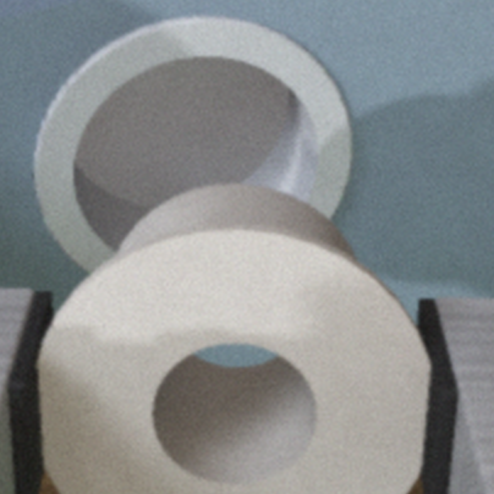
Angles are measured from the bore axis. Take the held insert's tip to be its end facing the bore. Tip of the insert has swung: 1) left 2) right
2

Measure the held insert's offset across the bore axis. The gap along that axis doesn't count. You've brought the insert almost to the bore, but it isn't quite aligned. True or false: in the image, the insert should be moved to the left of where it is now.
False

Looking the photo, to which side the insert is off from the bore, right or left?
Left

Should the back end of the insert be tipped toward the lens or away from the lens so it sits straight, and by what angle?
Away from the lens, 12.8°

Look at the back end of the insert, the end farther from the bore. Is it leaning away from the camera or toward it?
Toward it

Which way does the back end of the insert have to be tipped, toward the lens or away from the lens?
Away from the lens
